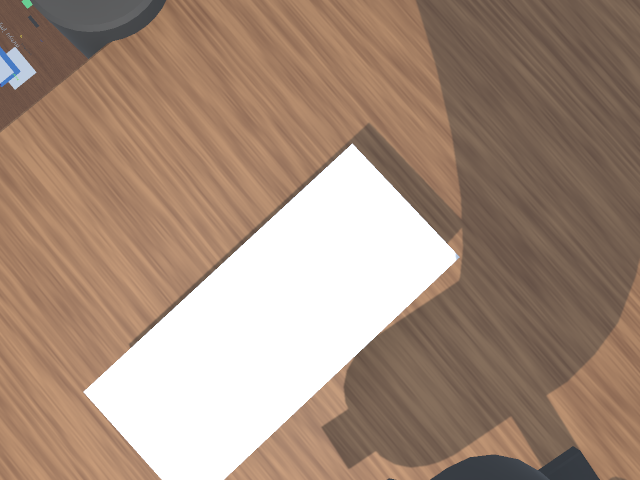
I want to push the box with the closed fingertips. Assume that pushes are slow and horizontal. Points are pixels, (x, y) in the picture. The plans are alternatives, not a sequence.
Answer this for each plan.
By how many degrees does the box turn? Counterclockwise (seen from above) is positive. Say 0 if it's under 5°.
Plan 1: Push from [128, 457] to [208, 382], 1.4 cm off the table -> 0
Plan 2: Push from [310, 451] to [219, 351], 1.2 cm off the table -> -30
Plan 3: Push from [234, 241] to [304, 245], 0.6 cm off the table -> -16
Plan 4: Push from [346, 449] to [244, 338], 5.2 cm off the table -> -21
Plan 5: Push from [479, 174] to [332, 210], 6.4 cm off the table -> 12
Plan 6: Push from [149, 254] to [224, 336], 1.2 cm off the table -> 10
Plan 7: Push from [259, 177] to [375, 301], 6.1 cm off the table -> -39
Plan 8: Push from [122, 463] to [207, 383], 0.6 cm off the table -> 0
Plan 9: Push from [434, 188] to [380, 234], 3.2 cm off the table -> 0
